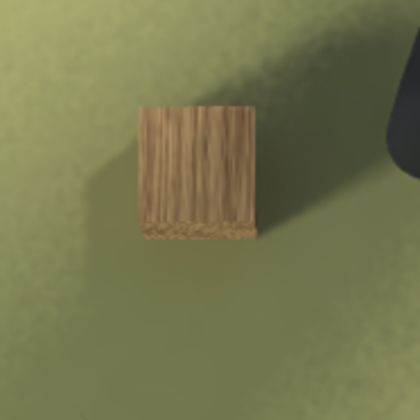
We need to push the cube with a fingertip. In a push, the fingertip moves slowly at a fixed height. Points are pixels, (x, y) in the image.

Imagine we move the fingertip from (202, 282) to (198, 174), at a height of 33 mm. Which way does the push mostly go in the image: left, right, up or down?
up

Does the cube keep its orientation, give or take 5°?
Yes.
